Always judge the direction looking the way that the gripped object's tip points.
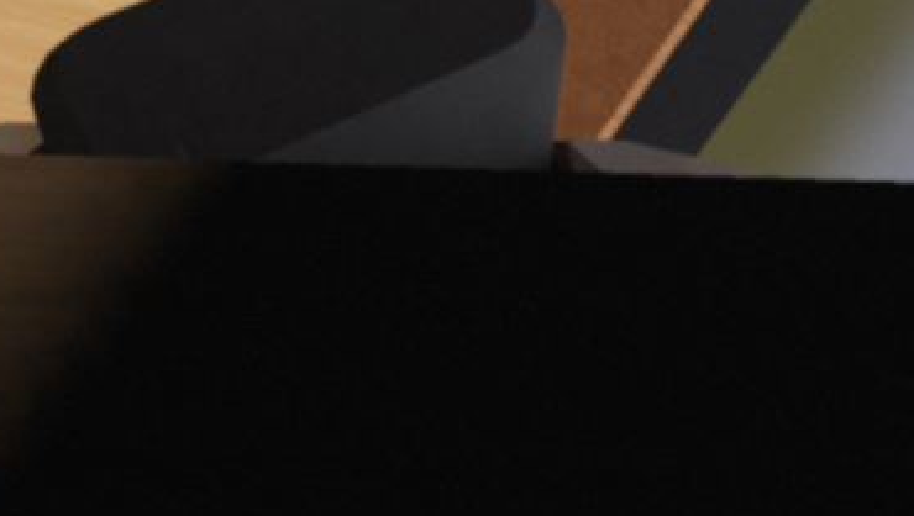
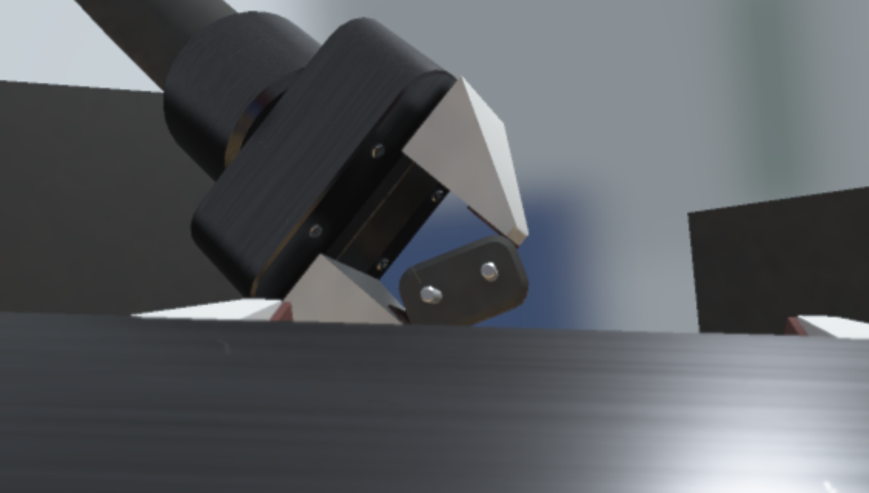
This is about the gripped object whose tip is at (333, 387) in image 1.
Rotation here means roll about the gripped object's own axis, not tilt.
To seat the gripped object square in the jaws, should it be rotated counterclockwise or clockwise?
Clockwise

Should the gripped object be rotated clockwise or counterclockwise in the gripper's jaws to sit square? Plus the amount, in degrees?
Clockwise, 29.2°
